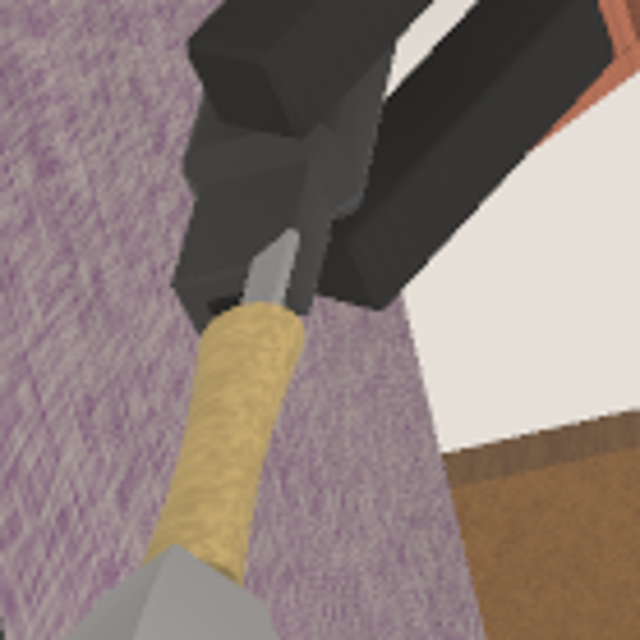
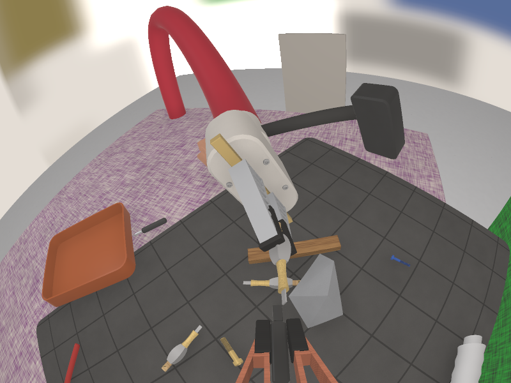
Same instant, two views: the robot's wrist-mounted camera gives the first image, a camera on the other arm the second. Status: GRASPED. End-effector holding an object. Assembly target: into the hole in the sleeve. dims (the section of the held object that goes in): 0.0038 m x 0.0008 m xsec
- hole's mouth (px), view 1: (239, 302)
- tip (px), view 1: (276, 247)
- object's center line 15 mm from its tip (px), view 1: (230, 423)
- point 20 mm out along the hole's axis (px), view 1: (177, 537)
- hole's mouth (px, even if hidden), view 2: (277, 308)
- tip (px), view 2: (284, 303)
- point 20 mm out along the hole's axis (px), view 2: (275, 278)
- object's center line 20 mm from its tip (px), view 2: (282, 273)
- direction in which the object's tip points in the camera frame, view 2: [-0.01, 0.53, -0.85]
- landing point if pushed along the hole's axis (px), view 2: (284, 304)
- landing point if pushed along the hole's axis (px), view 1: (277, 243)

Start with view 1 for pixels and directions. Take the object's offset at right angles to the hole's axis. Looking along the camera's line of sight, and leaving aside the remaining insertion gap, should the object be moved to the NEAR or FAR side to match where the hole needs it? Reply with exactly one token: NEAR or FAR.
FAR

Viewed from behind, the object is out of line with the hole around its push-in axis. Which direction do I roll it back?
Clockwise

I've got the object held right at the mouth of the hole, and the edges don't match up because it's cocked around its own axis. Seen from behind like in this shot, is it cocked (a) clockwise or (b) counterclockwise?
b

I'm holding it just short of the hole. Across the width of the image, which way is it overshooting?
To the right.

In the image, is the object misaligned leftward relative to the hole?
No

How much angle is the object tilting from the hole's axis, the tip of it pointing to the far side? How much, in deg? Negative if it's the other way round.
0

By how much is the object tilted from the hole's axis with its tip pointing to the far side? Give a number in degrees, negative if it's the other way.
0

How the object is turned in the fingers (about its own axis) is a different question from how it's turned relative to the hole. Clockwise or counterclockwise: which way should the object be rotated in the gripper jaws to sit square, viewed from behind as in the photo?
Counterclockwise

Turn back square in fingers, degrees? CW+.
-32°

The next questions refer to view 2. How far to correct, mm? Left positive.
4.1 mm

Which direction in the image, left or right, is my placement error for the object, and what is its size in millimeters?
Right, 4.1 mm
